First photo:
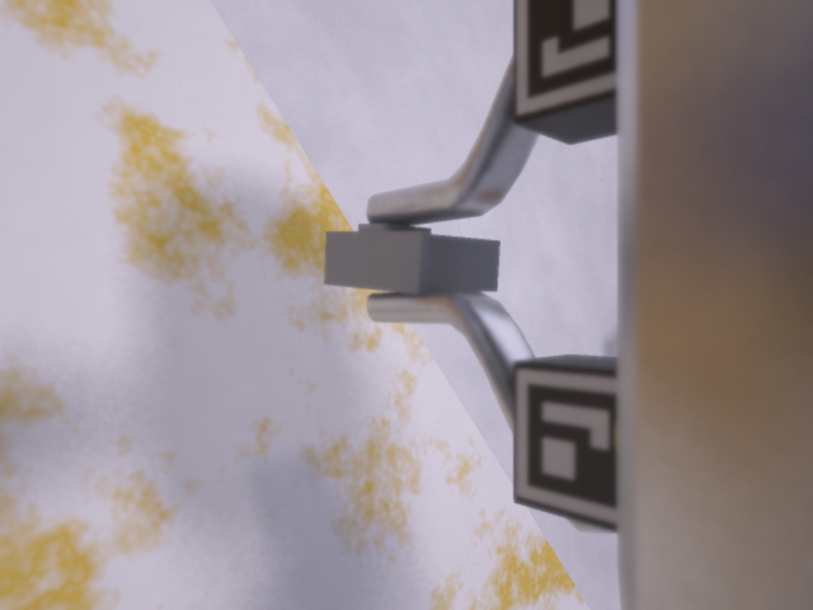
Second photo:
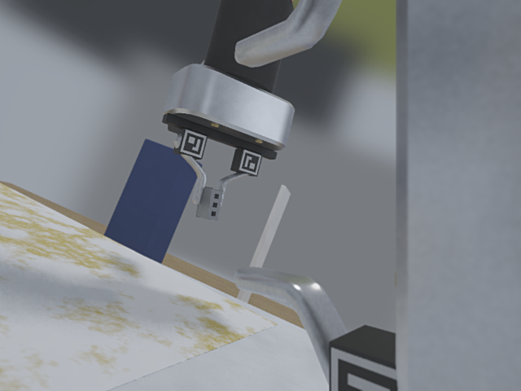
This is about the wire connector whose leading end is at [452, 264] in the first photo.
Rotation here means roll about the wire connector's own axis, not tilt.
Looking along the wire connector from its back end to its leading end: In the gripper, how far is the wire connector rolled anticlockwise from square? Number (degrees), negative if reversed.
-5
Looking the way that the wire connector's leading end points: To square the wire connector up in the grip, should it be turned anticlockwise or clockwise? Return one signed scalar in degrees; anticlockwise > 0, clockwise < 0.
5
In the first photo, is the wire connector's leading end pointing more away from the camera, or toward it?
Away
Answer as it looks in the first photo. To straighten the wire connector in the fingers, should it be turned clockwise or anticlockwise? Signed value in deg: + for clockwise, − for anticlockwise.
-5
